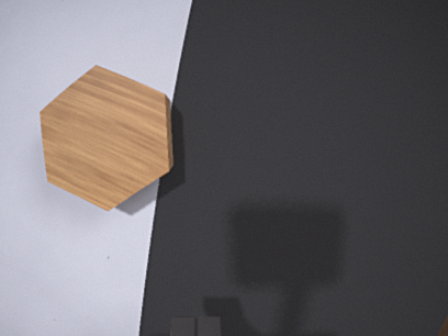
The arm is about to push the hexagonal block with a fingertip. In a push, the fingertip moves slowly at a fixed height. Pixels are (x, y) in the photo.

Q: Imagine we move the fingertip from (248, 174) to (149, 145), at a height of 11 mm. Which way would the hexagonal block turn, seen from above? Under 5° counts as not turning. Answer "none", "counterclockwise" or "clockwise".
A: none
